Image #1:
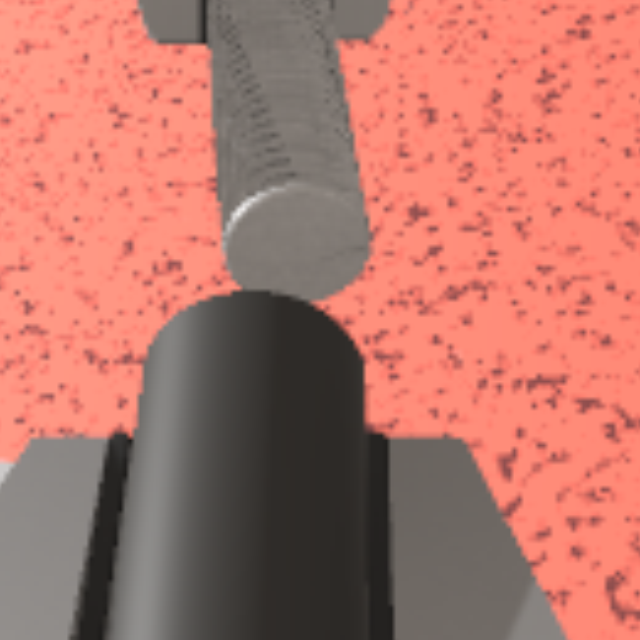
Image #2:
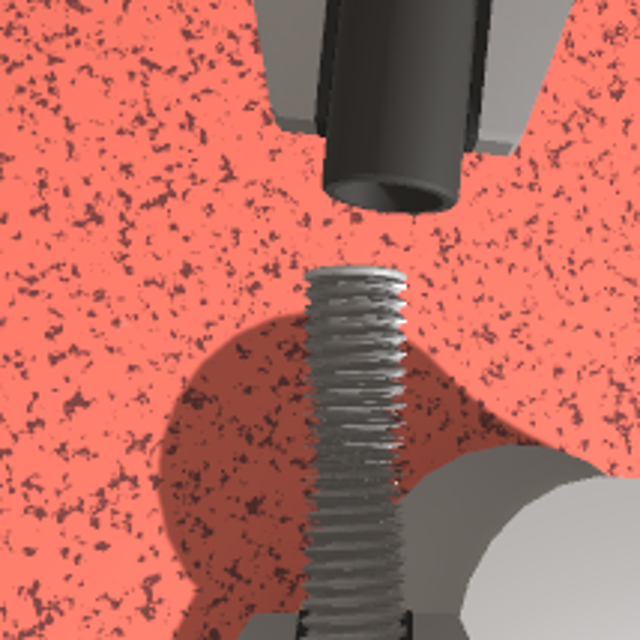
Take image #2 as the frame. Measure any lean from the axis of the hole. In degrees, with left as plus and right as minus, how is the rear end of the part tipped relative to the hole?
-6°
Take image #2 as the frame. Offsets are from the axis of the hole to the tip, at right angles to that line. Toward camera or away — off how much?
2.9 mm toward the camera.
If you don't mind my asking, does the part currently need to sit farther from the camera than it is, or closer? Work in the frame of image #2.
farther
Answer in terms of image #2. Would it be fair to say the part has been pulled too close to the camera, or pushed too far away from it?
pulled
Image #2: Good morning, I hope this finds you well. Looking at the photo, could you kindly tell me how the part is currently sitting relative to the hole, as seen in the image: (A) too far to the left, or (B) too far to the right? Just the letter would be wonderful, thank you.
A
